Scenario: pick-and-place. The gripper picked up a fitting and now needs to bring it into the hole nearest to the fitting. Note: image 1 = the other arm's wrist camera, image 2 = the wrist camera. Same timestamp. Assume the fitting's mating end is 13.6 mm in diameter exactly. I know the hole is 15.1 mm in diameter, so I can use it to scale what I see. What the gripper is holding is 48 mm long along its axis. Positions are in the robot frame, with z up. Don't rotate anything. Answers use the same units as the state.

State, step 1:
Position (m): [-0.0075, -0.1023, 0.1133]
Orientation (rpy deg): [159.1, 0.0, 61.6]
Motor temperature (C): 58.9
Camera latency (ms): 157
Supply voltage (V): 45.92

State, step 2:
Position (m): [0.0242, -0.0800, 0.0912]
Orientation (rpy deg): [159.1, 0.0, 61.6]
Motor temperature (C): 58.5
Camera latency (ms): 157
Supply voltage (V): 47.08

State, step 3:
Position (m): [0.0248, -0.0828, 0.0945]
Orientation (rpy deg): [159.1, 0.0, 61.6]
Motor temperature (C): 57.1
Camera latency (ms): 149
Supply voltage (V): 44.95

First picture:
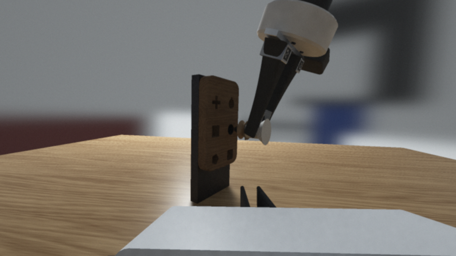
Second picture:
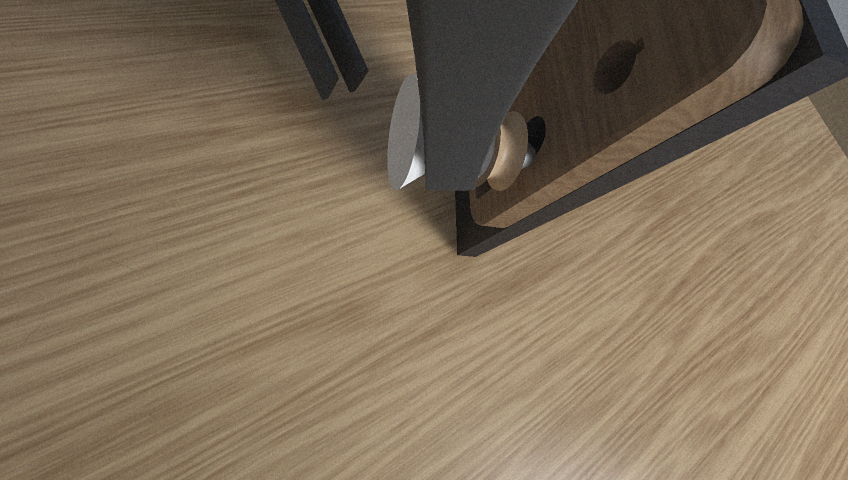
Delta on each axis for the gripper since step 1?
[0.0323, 0.0195, -0.0188]
